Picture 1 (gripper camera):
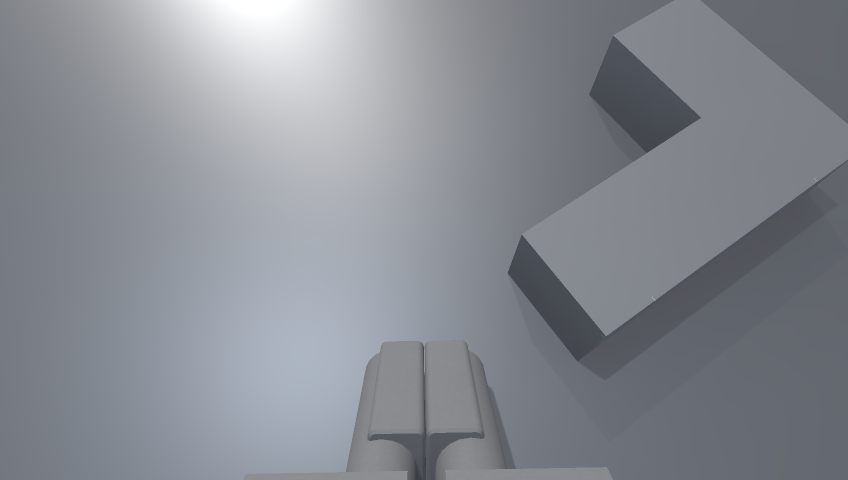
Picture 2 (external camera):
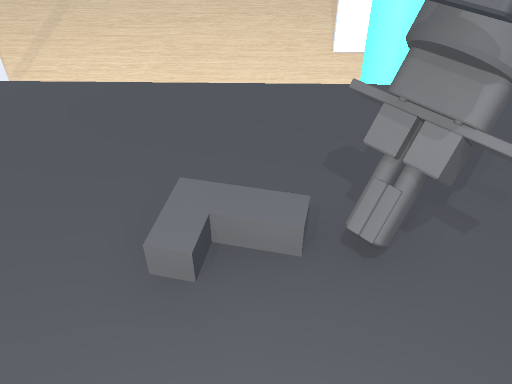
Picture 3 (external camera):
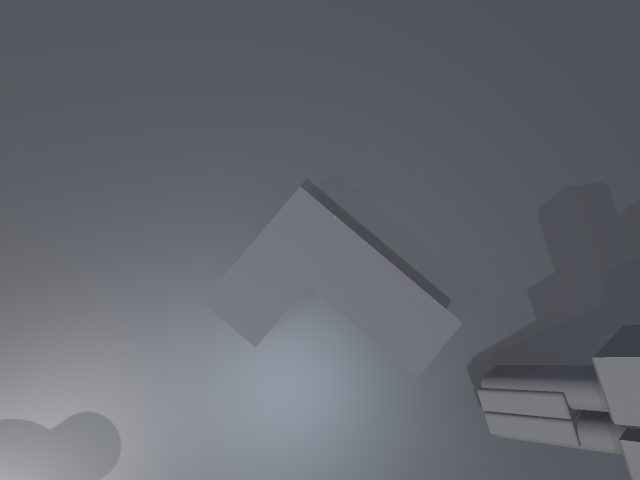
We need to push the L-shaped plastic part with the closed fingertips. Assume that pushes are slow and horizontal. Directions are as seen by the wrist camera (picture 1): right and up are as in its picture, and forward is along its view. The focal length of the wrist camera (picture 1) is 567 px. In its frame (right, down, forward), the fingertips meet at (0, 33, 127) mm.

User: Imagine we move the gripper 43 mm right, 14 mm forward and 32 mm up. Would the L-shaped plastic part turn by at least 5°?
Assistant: No

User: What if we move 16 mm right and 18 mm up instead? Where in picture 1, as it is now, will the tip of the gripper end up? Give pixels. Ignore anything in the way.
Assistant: (497, 307)
